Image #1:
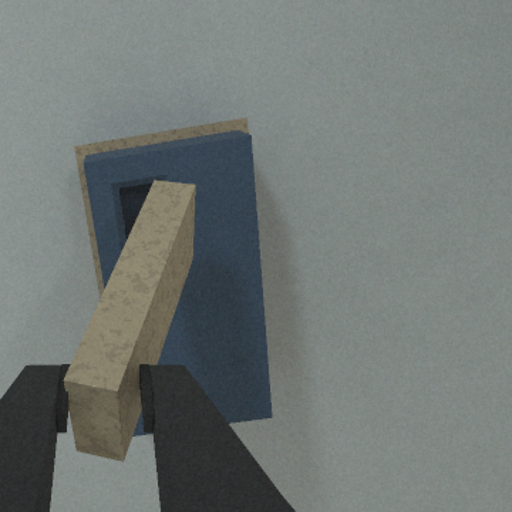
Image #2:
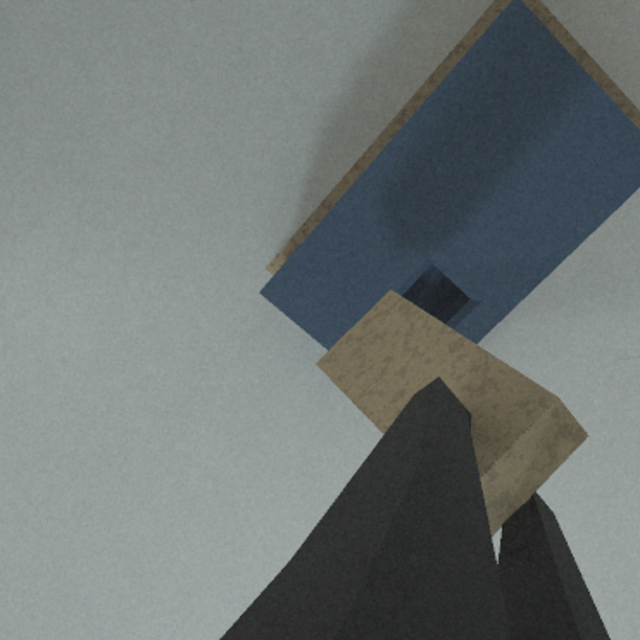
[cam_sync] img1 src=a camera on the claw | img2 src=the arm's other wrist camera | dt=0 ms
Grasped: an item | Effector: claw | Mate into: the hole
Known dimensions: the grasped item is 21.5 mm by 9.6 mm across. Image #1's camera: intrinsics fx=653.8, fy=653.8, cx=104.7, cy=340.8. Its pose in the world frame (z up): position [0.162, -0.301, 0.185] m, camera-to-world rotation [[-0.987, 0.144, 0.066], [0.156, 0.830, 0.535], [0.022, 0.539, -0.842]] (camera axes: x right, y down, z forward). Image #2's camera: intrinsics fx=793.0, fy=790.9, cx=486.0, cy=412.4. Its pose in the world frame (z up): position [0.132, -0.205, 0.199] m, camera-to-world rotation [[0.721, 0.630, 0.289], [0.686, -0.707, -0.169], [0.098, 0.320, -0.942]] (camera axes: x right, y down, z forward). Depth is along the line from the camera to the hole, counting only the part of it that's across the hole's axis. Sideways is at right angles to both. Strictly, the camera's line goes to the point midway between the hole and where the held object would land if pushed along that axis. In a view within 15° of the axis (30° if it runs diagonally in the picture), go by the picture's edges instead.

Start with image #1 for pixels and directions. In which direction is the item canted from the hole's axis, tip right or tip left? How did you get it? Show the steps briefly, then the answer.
Tip at (174, 220)
50 mm back along its center line: (114, 375)
If it were straight, that would be at (201, 278)
The difference has a component of 81.0 px left
At about 5.56 px/mm, that's 81.0 / 5.56 = 14.6 mm
Its tail end leans asin(14.6 / 50) = 17° that way, so its tip points right
Answer: Right

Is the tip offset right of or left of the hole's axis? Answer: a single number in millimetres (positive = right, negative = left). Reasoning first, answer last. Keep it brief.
Tip at (174, 220), hole at (146, 230)
Gap along the axis ≈ 16.2 mm
Pushed straight in, it lands at (168, 208)
Its miss has a component of 21.5 px right
Scale that way ≈ 3.78 px/mm
Offset = 21.5 / 3.78 = 5.7 mm
Answer: 5.7

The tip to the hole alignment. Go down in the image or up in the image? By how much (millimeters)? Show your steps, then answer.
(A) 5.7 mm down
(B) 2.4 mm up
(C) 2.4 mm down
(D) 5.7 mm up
Tip at (174, 220), hole at (146, 230)
Gap along the axis ≈ 16.2 mm
Pushed straight in, it lands at (168, 208)
Its miss has a component of 21.6 px up in the image
Scale that way ≈ 3.77 px/mm
Offset = 21.6 / 3.77 = 5.7 mm
Answer: A

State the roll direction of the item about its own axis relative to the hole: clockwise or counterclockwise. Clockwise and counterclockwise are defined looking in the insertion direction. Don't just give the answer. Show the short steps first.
Across its tip, its midline runs from (155, 218) to (194, 223)
Matched to the hole, that would run from (155, 220) to (194, 220)
So it's rolled about 9° clockwise
Answer: Clockwise

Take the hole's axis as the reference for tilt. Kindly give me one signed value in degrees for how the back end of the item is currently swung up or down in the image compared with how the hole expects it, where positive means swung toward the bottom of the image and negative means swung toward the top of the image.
+25°

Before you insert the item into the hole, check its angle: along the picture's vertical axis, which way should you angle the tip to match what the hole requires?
Down

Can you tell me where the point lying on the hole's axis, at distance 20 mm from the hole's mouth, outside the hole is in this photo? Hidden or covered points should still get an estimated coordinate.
(151, 247)

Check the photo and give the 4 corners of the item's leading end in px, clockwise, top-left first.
(154, 179), (195, 184), (193, 258), (155, 252)

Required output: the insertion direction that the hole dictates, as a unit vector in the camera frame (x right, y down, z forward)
[0.01, -0.37, 0.93]

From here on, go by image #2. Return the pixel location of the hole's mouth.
(415, 319)

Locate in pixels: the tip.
(367, 341)

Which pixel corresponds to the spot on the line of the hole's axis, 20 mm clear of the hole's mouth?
(404, 354)

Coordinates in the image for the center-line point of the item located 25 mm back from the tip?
(418, 383)

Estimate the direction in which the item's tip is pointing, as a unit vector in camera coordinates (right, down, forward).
[-0.48, -0.37, 0.79]

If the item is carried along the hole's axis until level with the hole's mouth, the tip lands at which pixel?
(380, 314)

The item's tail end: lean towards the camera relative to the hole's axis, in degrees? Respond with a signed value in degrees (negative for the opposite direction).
15

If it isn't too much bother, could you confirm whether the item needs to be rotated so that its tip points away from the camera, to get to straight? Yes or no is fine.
No

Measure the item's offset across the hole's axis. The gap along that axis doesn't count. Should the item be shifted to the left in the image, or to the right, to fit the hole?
It should be shifted to the right.

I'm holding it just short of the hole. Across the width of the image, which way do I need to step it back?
To the right.
